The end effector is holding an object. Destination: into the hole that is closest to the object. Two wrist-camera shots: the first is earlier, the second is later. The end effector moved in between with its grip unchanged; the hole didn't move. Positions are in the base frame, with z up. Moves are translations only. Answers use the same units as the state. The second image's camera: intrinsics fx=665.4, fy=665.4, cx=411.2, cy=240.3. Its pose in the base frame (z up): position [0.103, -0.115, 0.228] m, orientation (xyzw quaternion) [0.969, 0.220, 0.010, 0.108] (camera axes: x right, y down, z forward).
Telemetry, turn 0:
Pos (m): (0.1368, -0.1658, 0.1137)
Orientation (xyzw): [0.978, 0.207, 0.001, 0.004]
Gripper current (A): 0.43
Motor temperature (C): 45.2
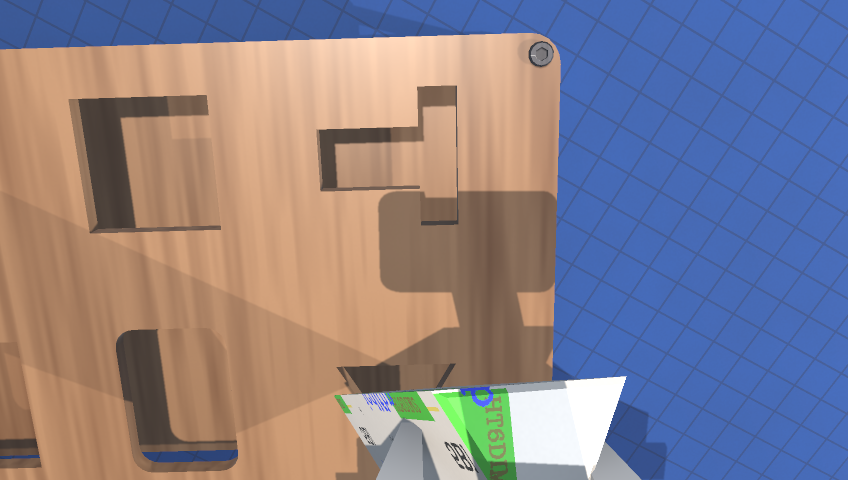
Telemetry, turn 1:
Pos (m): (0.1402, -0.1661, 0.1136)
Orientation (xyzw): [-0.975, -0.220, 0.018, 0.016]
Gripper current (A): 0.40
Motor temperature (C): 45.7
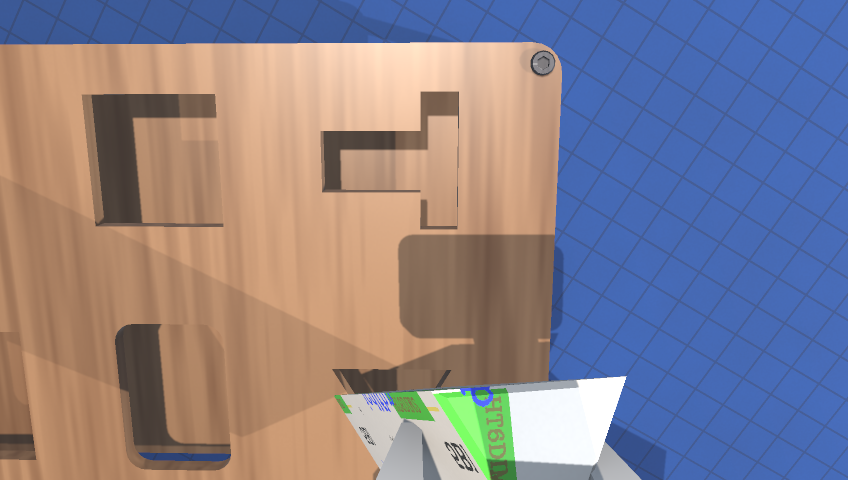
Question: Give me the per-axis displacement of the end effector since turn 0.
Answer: (0.0034, -0.0003, -0.0001)
